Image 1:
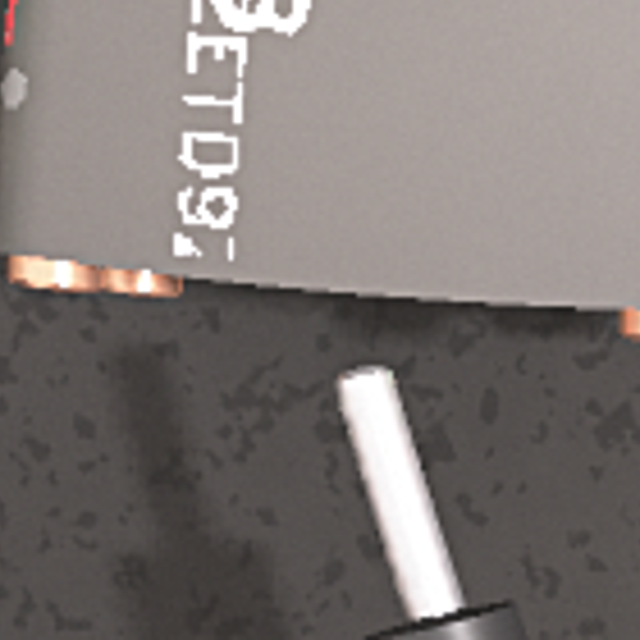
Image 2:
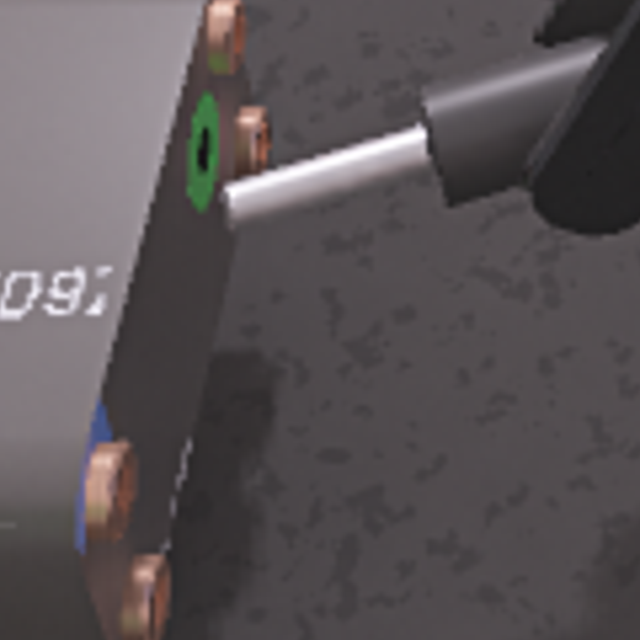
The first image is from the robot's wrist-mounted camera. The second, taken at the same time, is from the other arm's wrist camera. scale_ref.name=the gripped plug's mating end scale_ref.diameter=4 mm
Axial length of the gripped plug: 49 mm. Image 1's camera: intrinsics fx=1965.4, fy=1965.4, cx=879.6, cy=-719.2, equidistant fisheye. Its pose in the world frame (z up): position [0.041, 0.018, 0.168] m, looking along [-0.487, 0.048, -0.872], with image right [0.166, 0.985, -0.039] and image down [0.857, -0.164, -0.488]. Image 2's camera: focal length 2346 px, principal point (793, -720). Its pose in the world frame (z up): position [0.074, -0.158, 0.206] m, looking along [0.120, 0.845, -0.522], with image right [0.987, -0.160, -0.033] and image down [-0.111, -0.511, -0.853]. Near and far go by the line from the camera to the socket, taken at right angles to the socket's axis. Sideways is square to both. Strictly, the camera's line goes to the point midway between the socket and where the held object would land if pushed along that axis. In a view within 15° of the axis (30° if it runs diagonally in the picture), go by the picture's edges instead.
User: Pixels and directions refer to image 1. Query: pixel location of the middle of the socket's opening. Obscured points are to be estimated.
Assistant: (547, 304)
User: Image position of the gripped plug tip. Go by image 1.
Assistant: (360, 369)
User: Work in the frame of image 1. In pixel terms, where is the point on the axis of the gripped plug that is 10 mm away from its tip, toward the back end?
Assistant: (402, 509)
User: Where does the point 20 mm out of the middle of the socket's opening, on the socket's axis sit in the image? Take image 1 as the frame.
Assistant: (544, 580)
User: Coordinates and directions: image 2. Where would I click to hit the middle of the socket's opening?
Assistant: (203, 151)
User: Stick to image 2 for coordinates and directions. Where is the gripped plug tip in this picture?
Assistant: (225, 210)
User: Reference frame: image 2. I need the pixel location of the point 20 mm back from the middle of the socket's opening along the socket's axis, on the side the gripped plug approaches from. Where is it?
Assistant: (423, 145)
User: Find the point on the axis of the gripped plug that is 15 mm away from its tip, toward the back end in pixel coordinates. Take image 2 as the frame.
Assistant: (399, 157)
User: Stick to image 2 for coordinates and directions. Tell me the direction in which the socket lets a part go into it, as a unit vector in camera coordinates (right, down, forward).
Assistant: [-1.00, 0.03, 0.01]
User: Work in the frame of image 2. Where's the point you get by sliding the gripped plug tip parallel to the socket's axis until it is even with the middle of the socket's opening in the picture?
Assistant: (163, 212)
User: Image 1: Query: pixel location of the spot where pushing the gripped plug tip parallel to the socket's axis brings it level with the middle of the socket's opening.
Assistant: (362, 293)
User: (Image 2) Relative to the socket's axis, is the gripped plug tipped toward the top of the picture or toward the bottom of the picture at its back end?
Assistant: Up
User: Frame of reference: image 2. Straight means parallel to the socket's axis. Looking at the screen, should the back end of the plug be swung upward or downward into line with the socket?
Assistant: downward
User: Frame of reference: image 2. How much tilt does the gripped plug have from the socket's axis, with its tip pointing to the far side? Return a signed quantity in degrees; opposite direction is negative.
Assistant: -11
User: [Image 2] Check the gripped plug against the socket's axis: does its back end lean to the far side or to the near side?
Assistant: Far side
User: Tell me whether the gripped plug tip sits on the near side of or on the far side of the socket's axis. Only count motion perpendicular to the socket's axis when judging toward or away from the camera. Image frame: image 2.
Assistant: Near side
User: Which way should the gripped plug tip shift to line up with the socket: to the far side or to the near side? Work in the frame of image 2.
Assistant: Far side
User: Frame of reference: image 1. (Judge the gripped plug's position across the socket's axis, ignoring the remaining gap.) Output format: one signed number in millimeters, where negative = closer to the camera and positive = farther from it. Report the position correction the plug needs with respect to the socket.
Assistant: 3.6
